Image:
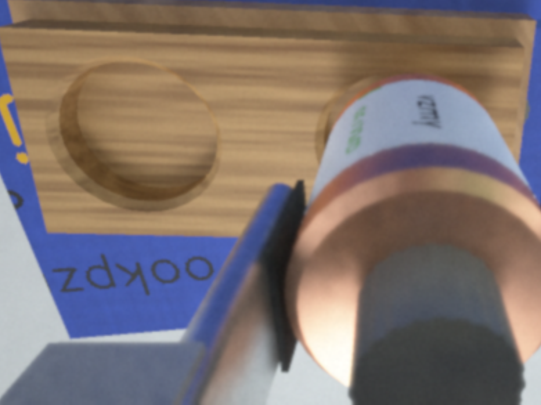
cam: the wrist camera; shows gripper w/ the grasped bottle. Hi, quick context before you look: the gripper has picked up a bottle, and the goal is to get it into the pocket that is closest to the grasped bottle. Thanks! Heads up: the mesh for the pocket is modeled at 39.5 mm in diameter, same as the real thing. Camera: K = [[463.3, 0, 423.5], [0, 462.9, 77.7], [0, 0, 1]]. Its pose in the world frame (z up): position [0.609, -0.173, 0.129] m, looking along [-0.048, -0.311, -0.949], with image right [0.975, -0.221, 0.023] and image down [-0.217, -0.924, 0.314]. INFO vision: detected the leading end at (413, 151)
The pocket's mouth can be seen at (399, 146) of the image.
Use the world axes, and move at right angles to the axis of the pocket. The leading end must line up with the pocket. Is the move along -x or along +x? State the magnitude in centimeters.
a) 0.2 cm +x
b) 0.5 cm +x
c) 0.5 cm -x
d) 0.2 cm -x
c
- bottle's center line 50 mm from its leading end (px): (431, 322)
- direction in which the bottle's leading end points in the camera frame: [-0.07, -0.28, 0.96]
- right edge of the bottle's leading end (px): (487, 151)

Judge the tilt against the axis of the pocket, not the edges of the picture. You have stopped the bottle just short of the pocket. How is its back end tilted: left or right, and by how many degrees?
Right, 2°

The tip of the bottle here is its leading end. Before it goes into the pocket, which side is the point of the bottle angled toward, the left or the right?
It's angled toward the left.

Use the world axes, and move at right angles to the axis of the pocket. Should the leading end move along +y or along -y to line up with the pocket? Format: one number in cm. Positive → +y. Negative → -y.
-0.4

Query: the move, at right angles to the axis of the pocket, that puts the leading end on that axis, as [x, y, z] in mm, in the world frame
[-4.7, -4.1, 0.0]
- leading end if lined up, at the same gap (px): (397, 170)
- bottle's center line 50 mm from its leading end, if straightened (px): (414, 333)

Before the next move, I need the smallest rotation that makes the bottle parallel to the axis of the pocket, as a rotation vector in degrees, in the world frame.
[1, -3, 0]
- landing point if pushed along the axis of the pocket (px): (413, 128)

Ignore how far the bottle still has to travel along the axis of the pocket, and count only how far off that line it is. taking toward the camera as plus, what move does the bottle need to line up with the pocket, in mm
-5 mm

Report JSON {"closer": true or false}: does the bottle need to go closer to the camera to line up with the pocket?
{"closer": false}

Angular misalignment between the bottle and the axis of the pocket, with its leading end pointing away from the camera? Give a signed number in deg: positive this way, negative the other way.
+2

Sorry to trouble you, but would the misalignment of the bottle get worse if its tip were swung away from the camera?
Yes
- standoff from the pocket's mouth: 1.2 cm
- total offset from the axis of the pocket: 0.6 cm
